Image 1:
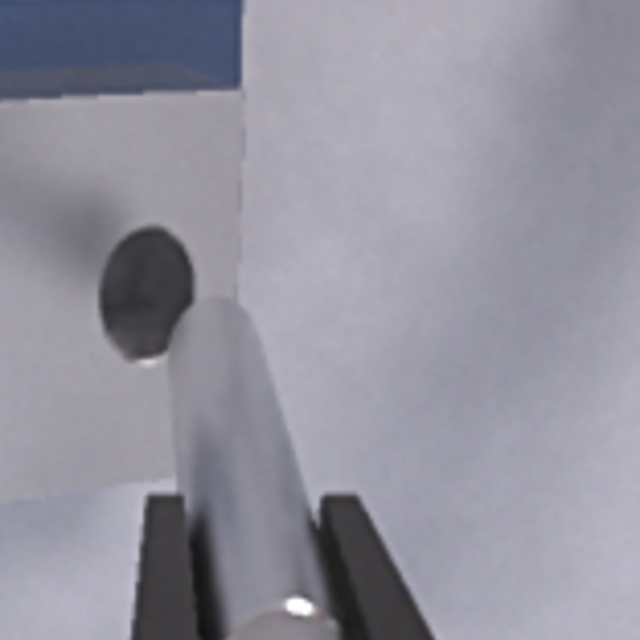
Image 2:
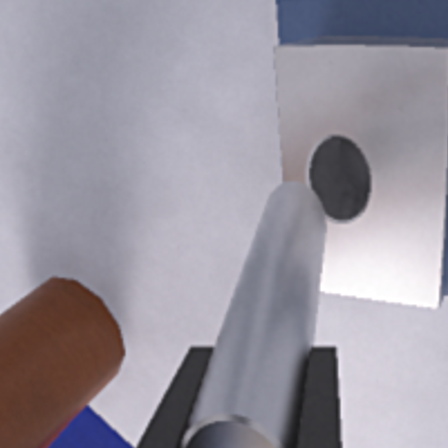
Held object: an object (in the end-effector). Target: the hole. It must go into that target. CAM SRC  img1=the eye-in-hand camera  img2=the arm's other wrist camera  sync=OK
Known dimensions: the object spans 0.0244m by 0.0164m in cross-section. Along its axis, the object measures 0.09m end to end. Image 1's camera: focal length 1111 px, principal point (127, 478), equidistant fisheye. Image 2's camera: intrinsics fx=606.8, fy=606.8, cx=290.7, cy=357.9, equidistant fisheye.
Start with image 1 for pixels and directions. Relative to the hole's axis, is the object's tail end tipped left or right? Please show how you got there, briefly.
Tip at (214, 362)
50 mm back along its center line: (241, 508)
If it were straight, that would be at (348, 507)
The difference has a component of 101.4 px left
At about 6.98 px/mm, that's 101.4 / 6.98 = 14.5 mm
Its tail end leans asin(14.5 / 50) = 17° that way, so its tip points right
Answer: Left
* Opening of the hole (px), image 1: (150, 296)
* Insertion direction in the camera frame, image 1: [-0.29, -0.47, 0.83]
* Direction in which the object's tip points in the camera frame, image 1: [0.00, -0.47, 0.88]
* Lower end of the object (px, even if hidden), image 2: (295, 224)
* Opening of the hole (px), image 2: (338, 180)
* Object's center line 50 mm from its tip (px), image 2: (271, 328)
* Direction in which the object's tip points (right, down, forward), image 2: [0.09, -0.58, 0.81]
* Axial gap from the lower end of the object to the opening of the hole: 36.6 mm
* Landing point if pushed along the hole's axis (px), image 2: (339, 183)
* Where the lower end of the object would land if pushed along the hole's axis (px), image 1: (148, 292)
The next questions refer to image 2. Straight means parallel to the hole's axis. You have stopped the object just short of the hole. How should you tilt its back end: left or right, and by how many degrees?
Left, 17°
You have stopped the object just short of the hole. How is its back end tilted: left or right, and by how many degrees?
Right, 17°
